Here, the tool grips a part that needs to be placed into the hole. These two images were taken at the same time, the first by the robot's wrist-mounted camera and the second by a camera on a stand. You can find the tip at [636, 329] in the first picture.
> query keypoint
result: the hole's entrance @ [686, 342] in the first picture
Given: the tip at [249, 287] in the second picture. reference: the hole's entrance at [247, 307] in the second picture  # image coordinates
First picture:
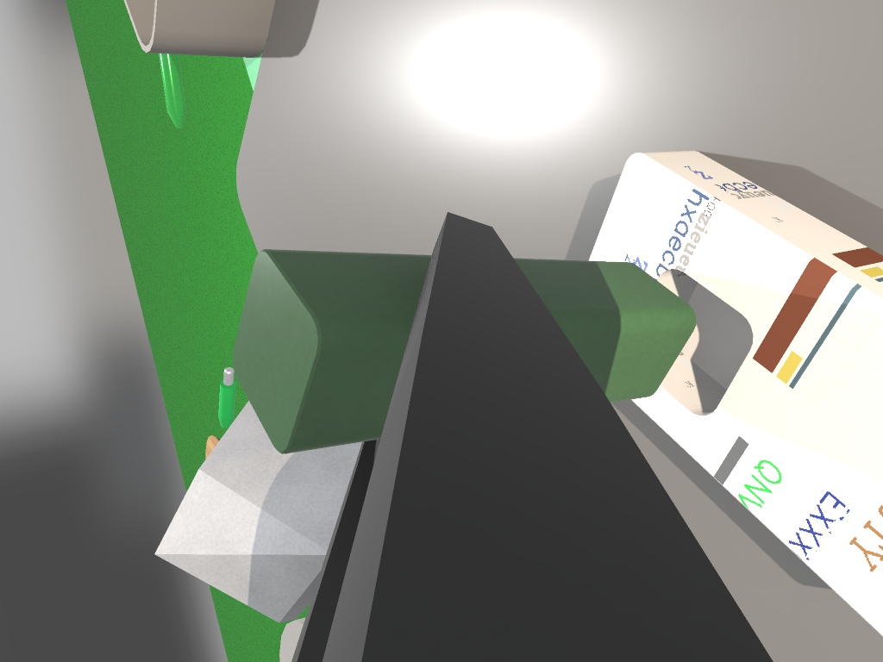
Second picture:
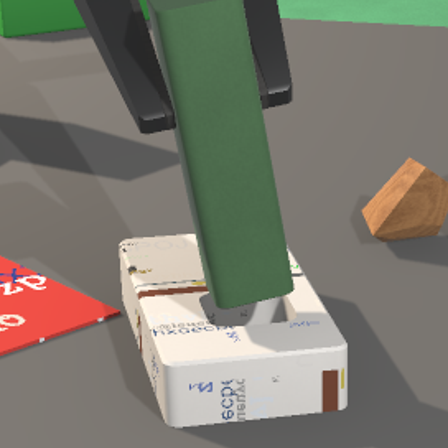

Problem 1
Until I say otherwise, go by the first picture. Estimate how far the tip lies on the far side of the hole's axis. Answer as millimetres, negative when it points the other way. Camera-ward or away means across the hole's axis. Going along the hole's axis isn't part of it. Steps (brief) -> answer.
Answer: The first picture: tip at [636, 329], hole at [686, 342]
The second picture: tip at [249, 287], hole at [247, 307]
Let g be the gap along the axis, d the offset away from the first picture's camera, and s the offset downward in the first picture
s ≈ -4.1 mm
In the first picture it looks 6.9 mm out along the axis: 0.64 g + 0.77 d + 0.02 s = 6.9
In the second picture it looks 4.4 mm out along the axis: 0.92 g - 0.21 d + 0.33 s = 4.4
Solving: g = 7.0 mm, d = 3.3 mm
Answer: 3.3

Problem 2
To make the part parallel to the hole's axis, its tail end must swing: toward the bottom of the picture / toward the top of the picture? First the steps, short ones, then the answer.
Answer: Tip at [636, 329]
50 mm back along its center line: [385, 343]
If it were straight, that would be at [370, 390]
The difference has a component of 39.8 px toward the top of the picture
At about 7.92 px/mm, that's 39.8 / 7.92 = 5.0 mm
Its tail end leans asin(5.0 / 50) = 6° that way, so its tip points toward the bottom of the picture
Answer: down

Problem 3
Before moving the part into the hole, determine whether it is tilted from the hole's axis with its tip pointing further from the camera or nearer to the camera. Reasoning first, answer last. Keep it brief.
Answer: Tip at [636, 329]
50 mm back along its center line: [385, 343]
If it were straight, that would be at [370, 390]
The difference has a component of 21.2 px nearer to the camera
At about 3.54 px/mm, that's 21.2 / 3.54 = 6.0 mm
Its tail end leans asin(6.0 / 50) = 7° that way, so its tip points further from the camera
Answer: further
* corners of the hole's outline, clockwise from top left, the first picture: [666, 259], [762, 329], [706, 426], [624, 353]
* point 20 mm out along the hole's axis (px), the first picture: [600, 364]
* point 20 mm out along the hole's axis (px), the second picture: [245, 223]
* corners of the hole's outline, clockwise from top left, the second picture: [196, 294], [281, 286], [300, 320], [211, 328]
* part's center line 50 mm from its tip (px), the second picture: [207, 67]
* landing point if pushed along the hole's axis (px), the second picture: [250, 316]
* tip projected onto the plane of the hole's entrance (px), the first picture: [664, 322]

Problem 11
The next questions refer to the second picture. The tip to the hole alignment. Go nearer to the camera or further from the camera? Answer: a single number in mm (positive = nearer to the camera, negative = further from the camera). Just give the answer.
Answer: -5.2

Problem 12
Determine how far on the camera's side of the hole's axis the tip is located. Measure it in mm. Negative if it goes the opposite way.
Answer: 5.2
